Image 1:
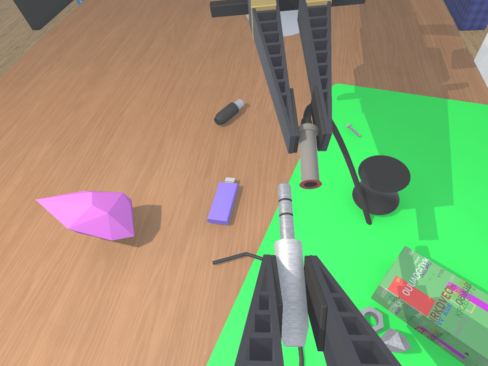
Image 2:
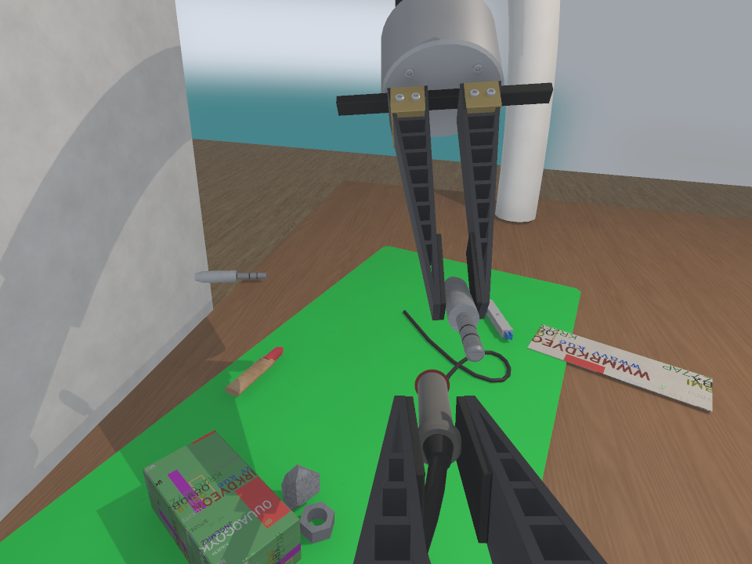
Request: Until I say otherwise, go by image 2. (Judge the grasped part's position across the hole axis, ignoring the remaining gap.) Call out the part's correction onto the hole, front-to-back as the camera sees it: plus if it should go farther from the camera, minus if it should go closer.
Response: +5.9 mm

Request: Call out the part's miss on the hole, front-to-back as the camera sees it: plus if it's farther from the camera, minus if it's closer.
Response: -5.9 mm

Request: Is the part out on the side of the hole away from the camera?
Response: No

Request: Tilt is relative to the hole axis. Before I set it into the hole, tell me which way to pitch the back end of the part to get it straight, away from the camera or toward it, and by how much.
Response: Away from the camera by 5°

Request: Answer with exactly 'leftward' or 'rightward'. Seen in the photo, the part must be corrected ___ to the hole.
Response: leftward

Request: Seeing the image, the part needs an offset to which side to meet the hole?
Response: The left
